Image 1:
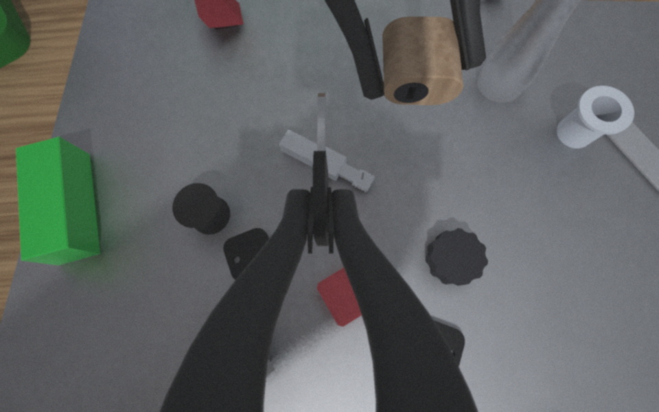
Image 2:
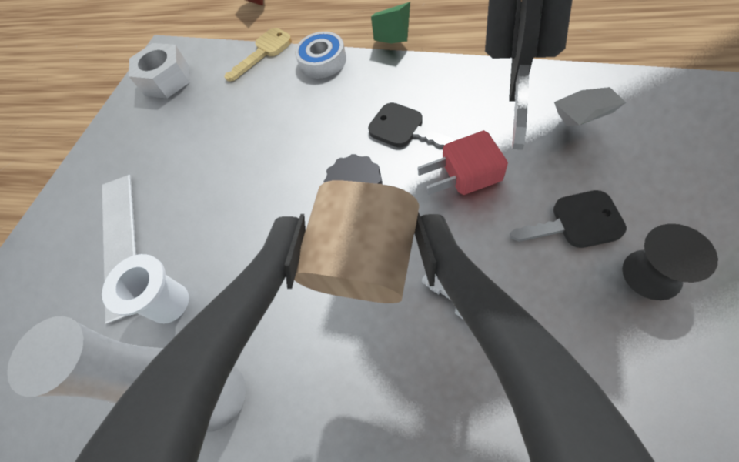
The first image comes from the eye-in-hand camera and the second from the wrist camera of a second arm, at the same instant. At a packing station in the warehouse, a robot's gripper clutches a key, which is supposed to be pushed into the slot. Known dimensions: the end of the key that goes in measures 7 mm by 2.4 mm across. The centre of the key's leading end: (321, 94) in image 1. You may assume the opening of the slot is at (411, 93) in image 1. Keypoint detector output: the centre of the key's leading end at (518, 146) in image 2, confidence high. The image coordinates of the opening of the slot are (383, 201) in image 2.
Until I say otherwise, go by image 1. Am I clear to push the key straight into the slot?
Not yet. Swing the key's back end 2 deg nearer to the camera, pivoting on its leading end. Shift the key 31.5 mm to the right and 17.8 mm further from the camera. Then guide it straight in.
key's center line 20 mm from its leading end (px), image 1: (321, 150)
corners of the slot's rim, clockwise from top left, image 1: (409, 87), (416, 87), (412, 98), (405, 98)
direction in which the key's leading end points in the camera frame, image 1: [0.00, -0.97, 0.26]
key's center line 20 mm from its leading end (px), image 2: (521, 86)
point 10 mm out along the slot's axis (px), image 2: (390, 171)
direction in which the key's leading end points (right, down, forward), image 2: [-0.20, 0.88, -0.43]
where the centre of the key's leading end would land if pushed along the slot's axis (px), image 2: (515, 185)
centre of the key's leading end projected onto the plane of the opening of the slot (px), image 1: (322, 67)
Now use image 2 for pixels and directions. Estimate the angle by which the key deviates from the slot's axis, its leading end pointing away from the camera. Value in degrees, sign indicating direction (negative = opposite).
-2
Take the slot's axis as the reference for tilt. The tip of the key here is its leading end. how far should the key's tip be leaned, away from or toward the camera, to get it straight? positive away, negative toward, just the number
+2°
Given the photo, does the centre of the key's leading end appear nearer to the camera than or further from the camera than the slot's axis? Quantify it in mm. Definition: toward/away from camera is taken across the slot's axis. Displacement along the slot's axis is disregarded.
17.4 mm nearer
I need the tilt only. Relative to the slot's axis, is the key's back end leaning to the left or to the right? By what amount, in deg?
1 deg left
